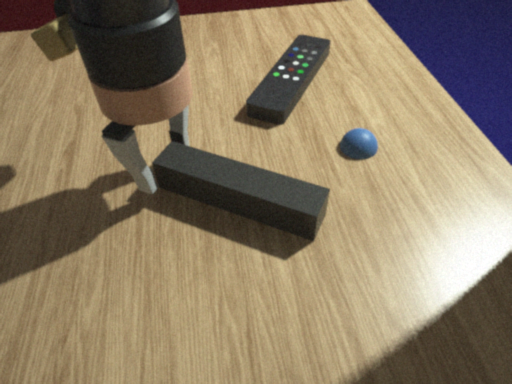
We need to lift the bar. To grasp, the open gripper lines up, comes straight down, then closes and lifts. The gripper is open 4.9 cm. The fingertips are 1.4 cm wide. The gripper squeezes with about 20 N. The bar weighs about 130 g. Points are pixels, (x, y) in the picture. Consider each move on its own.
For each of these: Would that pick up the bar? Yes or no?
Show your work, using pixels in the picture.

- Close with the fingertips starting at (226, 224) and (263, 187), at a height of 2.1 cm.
Way in: a finger hits the bar at (257, 174).
Answer: No

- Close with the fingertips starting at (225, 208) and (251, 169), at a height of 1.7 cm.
Way in: clear.
The fingers overlap it by 1.4 cm from their tips.
Width at the pads: 3.0 cm
Once gripped, the pads press on it head-on.
Weight: about 130 g
Center of mass: (238, 188), 0.2 cm horizontally from the middle of where it's gripped
The pads can hold that.
Answer: Yes
